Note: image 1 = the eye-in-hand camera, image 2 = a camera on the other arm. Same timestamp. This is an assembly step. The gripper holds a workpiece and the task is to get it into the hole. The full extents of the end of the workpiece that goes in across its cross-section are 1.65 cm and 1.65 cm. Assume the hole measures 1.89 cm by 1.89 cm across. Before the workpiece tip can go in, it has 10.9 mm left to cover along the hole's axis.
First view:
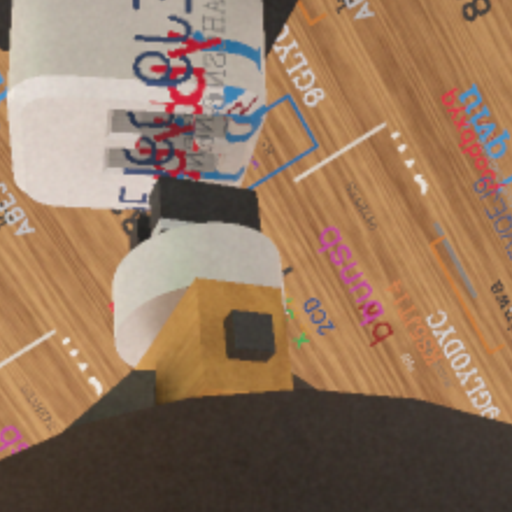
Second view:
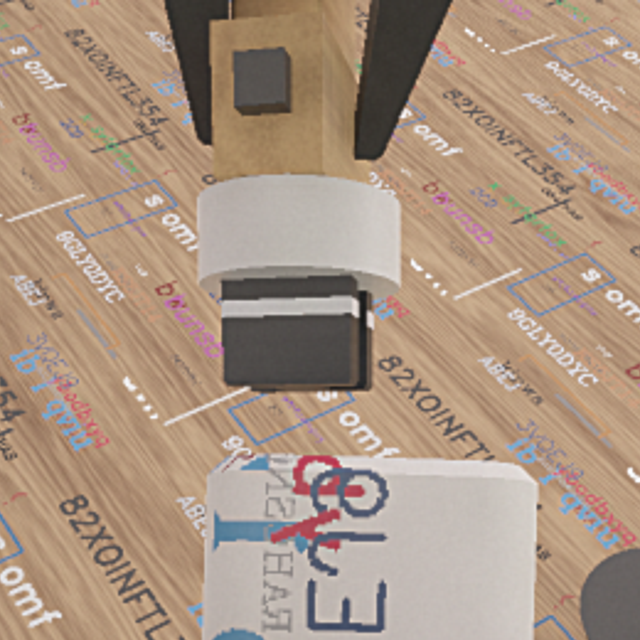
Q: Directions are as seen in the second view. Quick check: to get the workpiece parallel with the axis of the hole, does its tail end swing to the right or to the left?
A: Right
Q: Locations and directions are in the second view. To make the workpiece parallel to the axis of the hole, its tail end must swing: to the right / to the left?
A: Right
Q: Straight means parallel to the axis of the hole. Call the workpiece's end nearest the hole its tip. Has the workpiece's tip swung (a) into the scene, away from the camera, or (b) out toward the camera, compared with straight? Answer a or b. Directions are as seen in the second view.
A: a
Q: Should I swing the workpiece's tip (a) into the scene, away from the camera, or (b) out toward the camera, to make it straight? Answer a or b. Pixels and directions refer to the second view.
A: b
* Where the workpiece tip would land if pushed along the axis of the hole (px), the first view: (190,151)
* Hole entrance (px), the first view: (166,146)
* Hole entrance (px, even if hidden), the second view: (329,470)
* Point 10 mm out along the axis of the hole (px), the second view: (331,394)
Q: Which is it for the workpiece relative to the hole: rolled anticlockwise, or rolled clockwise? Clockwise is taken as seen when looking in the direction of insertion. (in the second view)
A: Clockwise
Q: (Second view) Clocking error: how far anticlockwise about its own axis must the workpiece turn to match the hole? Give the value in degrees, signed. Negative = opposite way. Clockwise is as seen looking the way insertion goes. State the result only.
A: +12
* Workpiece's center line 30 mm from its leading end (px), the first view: (203,375)
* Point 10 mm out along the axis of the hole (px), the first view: (167,200)
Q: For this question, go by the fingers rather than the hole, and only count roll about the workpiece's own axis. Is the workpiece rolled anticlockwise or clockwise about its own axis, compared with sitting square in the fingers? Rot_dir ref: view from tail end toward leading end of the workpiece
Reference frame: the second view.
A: Clockwise
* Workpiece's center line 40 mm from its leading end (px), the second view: (298,67)
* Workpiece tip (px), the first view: (190,210)
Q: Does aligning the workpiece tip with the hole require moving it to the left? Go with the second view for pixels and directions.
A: No
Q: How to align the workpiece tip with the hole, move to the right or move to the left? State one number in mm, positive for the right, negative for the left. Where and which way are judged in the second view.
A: +4
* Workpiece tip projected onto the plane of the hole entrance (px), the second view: (299,470)
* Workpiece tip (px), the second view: (301,388)
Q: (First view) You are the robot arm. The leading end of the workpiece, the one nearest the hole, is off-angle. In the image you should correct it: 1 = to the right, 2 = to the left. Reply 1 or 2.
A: 1
